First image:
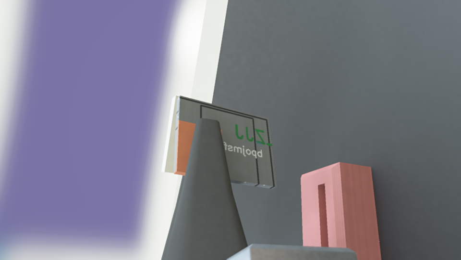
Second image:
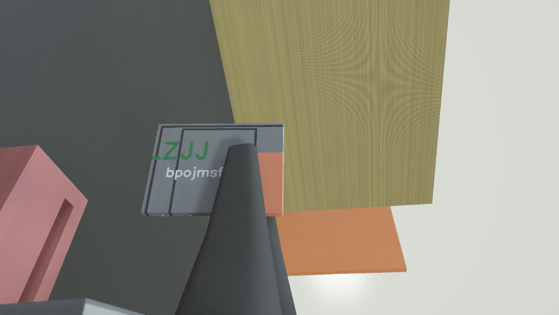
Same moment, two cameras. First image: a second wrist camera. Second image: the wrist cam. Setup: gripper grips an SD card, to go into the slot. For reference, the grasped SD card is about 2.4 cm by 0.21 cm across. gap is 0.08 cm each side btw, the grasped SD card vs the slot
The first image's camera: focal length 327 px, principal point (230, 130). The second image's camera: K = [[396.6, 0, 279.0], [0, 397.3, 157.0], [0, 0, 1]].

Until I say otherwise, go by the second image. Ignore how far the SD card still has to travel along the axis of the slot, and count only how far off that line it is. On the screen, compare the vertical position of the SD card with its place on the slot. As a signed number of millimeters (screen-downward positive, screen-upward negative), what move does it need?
+17.7 mm
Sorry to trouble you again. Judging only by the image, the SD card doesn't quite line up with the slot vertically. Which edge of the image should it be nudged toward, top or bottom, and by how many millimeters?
Bottom, 17.7 mm
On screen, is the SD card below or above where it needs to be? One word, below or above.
above
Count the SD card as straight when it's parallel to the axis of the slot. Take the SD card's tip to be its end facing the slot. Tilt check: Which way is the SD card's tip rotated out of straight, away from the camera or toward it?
The tip is rotated 6° toward the camera.
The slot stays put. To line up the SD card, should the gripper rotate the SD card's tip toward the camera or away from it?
Rotate the tip 6° away from the camera.
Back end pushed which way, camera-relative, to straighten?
Toward the camera.
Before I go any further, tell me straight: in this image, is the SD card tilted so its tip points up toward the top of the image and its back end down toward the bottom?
Yes
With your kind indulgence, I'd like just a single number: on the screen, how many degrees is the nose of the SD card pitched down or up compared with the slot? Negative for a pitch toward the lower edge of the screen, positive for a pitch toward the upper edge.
+4°
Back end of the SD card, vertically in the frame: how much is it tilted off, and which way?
4°, down
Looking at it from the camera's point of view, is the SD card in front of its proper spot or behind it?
behind
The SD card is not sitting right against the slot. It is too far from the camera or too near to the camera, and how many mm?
Too far from the camera, by 11.8 mm.
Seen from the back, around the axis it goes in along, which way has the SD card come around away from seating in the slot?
Counterclockwise
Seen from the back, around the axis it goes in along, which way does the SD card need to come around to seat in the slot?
Clockwise
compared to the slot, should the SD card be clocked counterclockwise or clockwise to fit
clockwise
